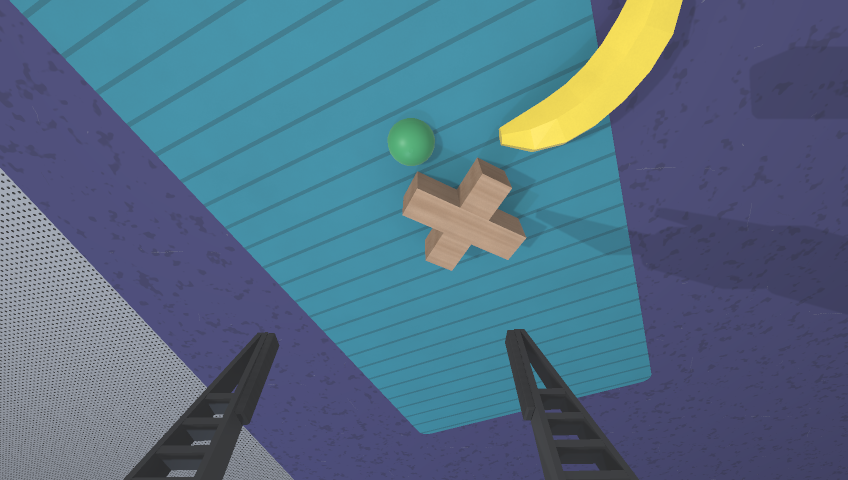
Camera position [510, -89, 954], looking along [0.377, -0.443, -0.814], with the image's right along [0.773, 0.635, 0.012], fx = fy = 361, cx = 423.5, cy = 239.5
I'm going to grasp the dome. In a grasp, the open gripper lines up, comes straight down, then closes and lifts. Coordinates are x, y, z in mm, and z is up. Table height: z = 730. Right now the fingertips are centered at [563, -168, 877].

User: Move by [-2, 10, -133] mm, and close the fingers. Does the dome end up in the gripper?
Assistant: No
